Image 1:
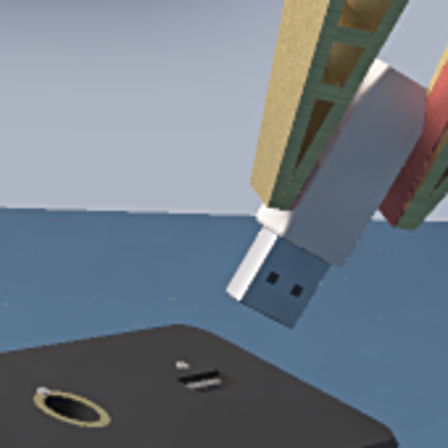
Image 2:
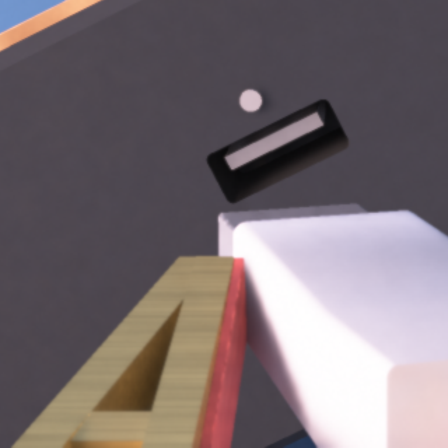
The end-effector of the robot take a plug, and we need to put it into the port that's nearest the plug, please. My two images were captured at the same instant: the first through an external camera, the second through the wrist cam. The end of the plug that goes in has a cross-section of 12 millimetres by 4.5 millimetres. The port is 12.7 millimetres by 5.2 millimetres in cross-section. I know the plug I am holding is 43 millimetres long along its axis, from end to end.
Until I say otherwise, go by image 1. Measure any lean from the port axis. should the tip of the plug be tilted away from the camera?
yes
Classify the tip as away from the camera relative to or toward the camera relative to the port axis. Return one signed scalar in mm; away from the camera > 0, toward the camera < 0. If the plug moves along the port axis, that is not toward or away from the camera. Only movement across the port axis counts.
-2.0
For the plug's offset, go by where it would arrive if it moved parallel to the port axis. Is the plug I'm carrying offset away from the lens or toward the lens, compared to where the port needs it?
It's offset toward the lens.
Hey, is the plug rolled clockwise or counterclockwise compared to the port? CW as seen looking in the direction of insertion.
Clockwise
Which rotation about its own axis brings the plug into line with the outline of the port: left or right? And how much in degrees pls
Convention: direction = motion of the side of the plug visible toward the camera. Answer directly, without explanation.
27° right
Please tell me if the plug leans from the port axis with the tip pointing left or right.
Left
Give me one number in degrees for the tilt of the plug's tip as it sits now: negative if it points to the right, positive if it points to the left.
+12°
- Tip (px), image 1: (258, 310)
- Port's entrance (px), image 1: (209, 381)
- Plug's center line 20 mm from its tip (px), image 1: (324, 199)
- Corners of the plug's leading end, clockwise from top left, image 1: (224, 291), (278, 319), (293, 330), (238, 301)
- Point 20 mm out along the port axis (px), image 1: (248, 264)
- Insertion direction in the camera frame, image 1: [-0.29, 0.93, 0.22]
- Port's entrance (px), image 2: (277, 151)
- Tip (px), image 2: (289, 234)
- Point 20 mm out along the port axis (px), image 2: (260, 207)
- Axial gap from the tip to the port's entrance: 14.1 mm
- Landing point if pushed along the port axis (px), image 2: (299, 191)
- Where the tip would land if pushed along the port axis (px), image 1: (231, 393)
